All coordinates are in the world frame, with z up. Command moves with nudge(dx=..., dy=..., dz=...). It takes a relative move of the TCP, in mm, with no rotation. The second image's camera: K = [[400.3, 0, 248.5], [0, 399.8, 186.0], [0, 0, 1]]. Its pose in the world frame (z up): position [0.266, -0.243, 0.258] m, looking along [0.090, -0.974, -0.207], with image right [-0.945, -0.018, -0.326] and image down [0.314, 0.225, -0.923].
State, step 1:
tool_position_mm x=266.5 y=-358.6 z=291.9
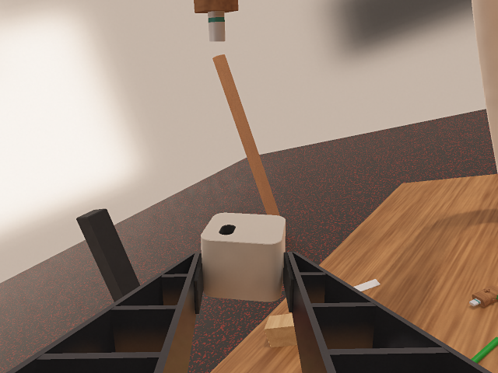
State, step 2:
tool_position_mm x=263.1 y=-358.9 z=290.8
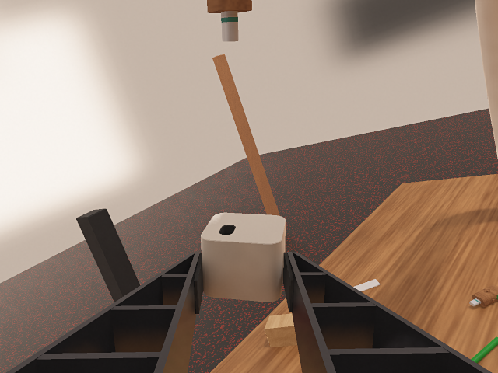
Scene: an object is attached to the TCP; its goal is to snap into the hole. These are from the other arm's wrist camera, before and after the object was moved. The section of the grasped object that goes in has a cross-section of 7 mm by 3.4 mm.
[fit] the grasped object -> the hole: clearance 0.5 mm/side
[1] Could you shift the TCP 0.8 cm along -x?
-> nudge(dx=-8.0, dy=0.0, dz=0.0)

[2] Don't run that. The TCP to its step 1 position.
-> nudge(dx=3.4, dy=0.3, dz=1.1)
